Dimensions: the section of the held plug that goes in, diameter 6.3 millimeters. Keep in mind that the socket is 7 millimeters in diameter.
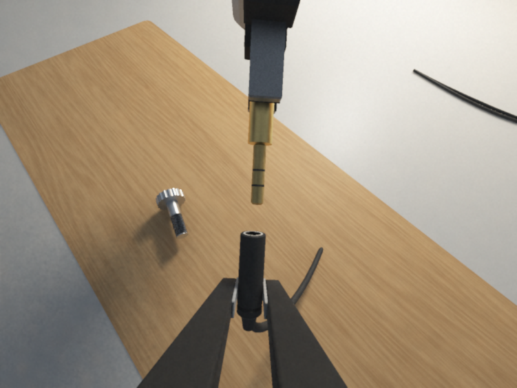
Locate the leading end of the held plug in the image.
[257, 204]
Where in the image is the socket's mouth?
[253, 233]
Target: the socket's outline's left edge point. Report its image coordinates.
[245, 233]
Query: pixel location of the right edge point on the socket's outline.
[261, 233]
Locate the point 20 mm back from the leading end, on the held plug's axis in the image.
[259, 164]
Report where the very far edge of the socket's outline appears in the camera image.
[253, 231]
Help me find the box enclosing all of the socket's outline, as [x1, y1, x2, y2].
[245, 231, 261, 235]
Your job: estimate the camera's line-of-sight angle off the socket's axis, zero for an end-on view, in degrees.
77°
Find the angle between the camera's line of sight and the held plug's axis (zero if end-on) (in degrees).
85°
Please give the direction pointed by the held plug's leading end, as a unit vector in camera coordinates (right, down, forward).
[-0.05, 1.00, 0.03]
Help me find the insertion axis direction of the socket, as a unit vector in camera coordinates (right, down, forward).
[-0.05, 1.00, 0.04]
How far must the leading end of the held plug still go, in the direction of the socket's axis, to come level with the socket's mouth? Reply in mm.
11 mm
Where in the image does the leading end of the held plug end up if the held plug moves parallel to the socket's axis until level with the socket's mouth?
[255, 226]
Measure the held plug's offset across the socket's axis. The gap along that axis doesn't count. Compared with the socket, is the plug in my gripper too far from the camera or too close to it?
It's too far from the camera.
